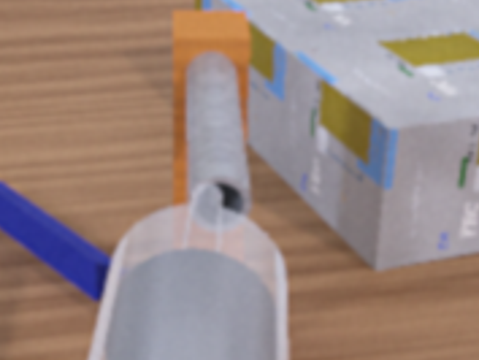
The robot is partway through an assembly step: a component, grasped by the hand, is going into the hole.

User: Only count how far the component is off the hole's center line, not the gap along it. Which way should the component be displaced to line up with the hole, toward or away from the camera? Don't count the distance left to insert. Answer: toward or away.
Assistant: away
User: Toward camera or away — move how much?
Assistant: 7 mm away from the camera.
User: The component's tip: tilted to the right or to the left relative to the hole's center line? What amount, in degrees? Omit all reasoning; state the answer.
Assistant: 4° right
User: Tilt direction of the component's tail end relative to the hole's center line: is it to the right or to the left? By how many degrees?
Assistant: 4° left
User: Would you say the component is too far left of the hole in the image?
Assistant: Yes
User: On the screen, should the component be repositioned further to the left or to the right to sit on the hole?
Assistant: It should be repositioned further to the right.
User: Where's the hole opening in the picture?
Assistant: [219, 204]
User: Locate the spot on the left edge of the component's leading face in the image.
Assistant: [192, 196]
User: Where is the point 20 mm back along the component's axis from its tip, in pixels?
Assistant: [199, 266]
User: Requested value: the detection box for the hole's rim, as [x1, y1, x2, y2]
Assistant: [196, 182, 243, 225]
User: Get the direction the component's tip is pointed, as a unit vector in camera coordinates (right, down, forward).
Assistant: [0.07, -0.53, 0.84]
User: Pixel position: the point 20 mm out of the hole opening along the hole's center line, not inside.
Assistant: [224, 268]
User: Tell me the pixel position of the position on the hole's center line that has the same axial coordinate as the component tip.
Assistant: [222, 237]
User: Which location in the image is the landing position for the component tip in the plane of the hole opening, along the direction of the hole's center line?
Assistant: [205, 164]
